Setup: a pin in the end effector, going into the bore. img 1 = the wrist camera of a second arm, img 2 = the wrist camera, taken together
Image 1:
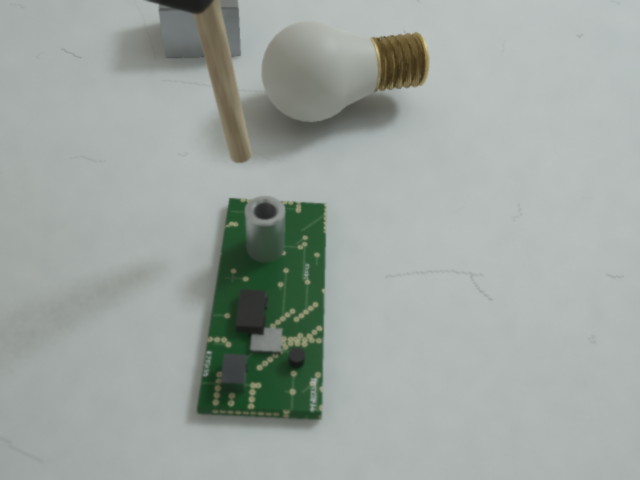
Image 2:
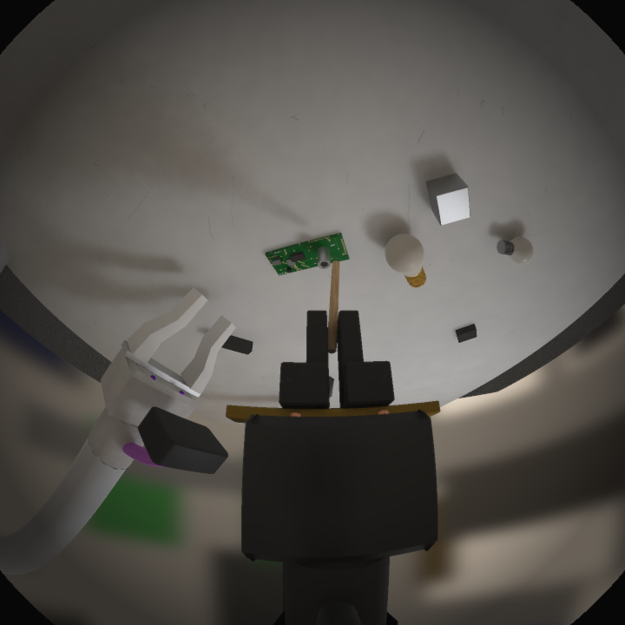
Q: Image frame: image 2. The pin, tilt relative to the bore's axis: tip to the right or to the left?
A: right
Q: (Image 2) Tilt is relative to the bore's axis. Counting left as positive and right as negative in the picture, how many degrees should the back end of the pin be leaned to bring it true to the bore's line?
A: -5°
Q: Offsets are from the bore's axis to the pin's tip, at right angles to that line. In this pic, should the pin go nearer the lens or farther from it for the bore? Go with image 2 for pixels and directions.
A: Farther
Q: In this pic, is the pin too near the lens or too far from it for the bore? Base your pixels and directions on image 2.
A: Too near
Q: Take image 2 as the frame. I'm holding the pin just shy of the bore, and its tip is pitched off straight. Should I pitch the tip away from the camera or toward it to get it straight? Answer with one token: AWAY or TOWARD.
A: TOWARD
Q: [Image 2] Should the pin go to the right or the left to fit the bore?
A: It should go to the left.
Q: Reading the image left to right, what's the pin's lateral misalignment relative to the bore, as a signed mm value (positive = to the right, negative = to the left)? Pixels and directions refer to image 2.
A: +8 mm
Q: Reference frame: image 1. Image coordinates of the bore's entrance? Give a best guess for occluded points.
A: (265, 209)
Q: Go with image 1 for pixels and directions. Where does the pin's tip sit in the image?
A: (241, 156)
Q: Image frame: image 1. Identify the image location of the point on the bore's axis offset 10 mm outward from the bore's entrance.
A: (264, 180)
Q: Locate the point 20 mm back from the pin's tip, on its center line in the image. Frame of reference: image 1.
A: (226, 92)
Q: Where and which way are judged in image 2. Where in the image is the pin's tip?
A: (336, 263)
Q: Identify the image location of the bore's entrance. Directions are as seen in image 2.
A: (324, 264)
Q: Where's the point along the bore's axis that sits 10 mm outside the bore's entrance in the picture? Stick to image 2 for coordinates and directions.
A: (324, 275)
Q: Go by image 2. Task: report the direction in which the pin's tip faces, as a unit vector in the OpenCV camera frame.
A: [0.09, -0.78, 0.61]
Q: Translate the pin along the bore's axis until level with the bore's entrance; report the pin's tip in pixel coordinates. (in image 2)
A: (335, 255)
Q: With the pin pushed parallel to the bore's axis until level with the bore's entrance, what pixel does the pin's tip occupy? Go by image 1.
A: (242, 177)
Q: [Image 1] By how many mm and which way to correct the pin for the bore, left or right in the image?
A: 5 mm right
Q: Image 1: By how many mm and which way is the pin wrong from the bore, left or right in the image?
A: 5 mm left
